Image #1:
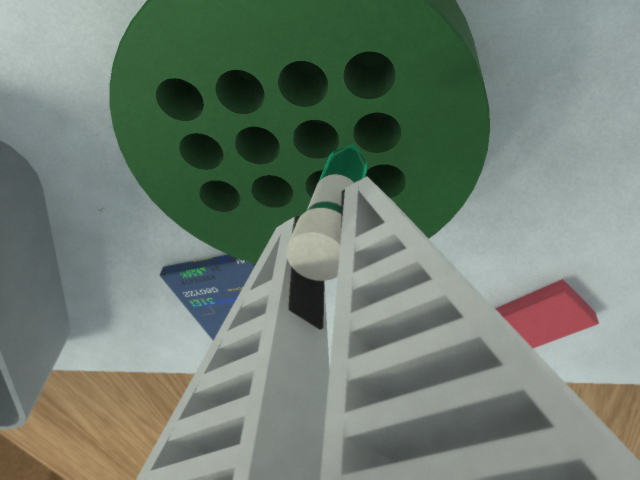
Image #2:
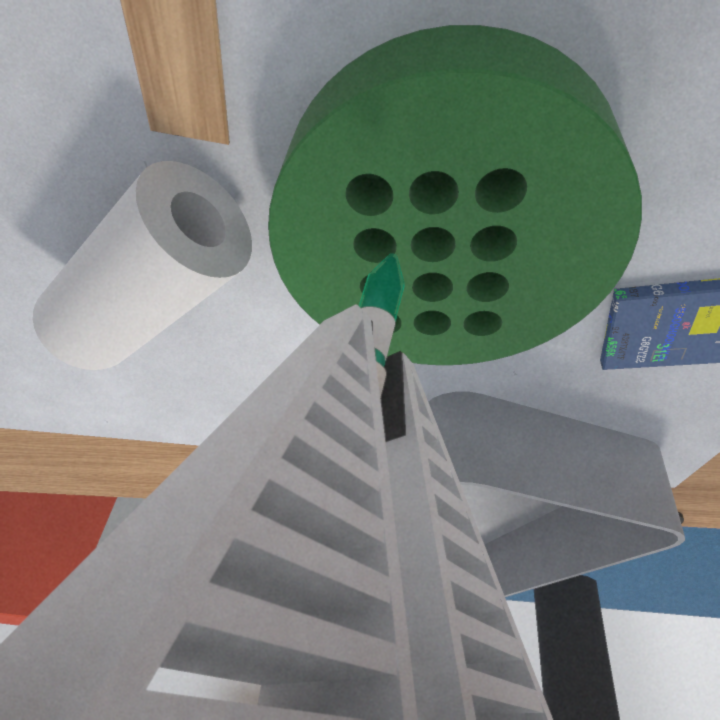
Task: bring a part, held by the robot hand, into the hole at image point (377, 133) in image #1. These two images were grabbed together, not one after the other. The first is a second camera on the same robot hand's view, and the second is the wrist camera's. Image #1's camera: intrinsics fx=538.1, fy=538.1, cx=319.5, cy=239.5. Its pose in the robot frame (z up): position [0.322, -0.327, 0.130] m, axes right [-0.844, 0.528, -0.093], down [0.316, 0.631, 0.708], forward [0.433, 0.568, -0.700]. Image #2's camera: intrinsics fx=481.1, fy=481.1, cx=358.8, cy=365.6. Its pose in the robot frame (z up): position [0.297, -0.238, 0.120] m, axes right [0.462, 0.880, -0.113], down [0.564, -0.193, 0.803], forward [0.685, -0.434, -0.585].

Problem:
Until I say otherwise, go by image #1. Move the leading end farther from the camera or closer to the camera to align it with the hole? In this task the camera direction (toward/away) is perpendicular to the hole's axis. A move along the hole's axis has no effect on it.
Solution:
Farther

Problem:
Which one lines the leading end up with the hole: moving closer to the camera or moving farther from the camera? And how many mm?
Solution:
7.5 mm farther

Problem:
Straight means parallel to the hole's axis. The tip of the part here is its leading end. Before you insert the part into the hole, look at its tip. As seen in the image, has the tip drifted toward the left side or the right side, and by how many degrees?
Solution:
The right side, 6 degrees

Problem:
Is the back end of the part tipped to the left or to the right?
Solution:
left

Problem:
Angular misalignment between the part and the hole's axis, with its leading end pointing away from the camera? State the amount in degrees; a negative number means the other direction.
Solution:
7

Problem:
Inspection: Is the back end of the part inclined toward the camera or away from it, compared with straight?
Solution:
The back end is inclined 7° toward the camera.
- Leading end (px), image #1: [352, 148]
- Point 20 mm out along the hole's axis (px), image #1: [375, 187]
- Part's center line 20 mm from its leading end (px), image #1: [334, 202]
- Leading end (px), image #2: [393, 256]
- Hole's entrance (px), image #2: [433, 193]
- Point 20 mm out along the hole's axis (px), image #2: [431, 251]
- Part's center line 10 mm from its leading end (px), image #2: [383, 292]
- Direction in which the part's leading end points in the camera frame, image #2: [0.24, -0.84, 0.48]
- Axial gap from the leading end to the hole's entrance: 17.1 mm
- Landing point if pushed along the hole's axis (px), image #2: [398, 208]
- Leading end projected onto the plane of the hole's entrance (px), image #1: [356, 104]

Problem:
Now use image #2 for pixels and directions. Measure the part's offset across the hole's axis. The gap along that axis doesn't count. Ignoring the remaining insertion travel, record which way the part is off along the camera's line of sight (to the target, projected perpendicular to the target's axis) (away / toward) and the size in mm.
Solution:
Away, 4.5 mm

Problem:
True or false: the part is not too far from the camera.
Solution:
False

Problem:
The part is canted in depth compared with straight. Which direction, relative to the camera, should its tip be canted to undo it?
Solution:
Away from the camera
